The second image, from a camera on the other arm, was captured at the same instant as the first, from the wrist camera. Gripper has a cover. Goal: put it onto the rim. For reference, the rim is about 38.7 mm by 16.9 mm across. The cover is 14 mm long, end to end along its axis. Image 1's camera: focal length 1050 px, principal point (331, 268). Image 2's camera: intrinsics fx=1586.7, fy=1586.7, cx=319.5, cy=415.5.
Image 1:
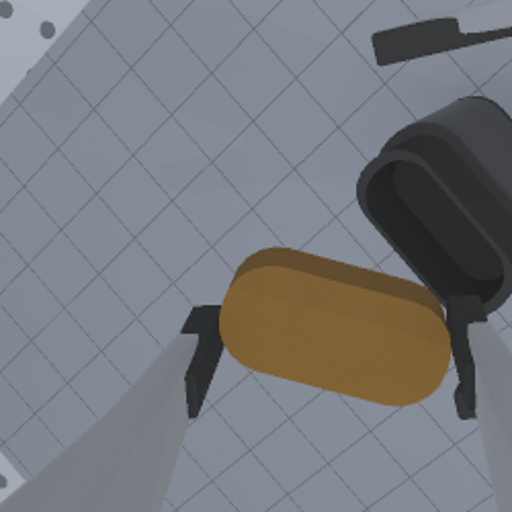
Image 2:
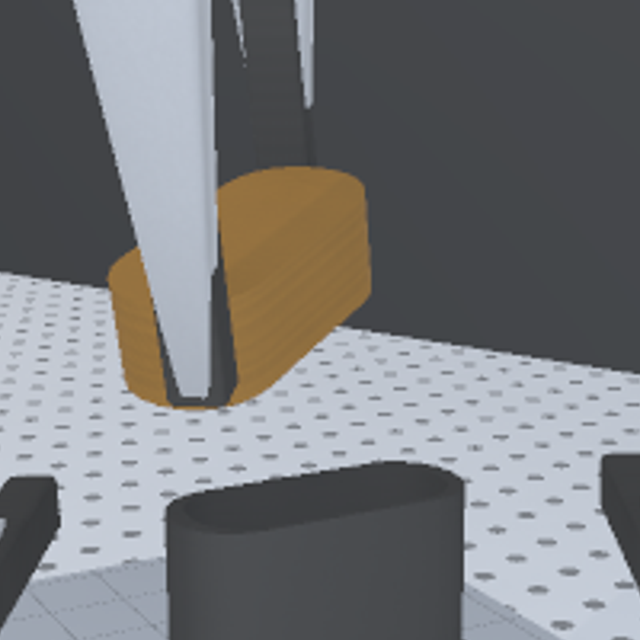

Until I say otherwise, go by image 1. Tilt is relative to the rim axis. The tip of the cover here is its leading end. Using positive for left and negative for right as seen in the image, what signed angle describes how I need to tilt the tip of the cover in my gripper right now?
-16°
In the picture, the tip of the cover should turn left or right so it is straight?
right
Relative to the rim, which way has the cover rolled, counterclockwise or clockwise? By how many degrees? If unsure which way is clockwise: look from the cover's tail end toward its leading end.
32° counterclockwise
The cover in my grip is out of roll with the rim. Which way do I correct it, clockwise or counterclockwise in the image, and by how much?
Clockwise, by 32°.
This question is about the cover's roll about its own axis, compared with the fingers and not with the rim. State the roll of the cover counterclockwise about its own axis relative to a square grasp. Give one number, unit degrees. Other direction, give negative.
-18
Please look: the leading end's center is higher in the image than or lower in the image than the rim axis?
lower
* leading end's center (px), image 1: (337, 313)
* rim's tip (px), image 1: (434, 234)
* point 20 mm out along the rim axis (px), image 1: (410, 258)
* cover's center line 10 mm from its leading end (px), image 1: (335, 329)
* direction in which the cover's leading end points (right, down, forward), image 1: [0.03, -0.26, 0.97]
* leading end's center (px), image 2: (253, 330)
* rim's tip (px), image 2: (318, 495)
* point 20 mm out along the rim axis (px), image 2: (317, 335)
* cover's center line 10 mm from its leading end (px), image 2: (245, 261)
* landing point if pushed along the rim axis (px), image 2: (255, 453)
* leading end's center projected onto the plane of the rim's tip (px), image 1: (361, 290)
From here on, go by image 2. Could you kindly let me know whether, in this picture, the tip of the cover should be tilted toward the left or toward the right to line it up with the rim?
The tip should be tilted toward the left.
